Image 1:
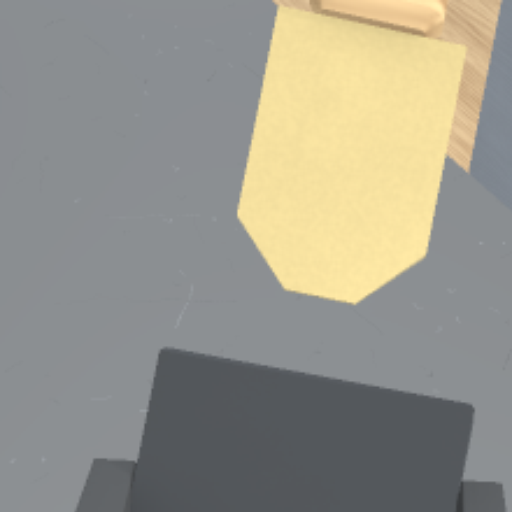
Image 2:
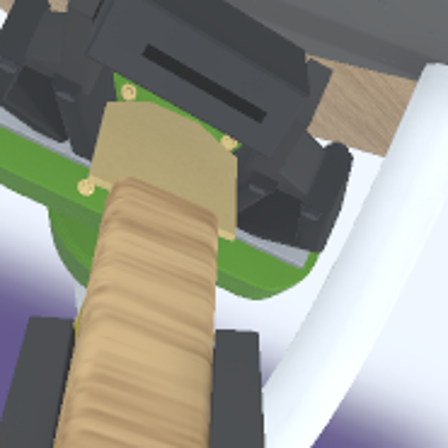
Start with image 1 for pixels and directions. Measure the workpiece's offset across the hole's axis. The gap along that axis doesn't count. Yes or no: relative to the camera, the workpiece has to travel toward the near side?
No
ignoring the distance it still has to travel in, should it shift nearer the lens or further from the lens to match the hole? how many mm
further from the lens, 3.2 mm
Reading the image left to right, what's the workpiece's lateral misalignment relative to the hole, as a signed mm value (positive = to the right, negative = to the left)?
-4.6 mm
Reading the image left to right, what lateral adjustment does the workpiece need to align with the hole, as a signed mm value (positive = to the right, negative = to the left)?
+4.6 mm
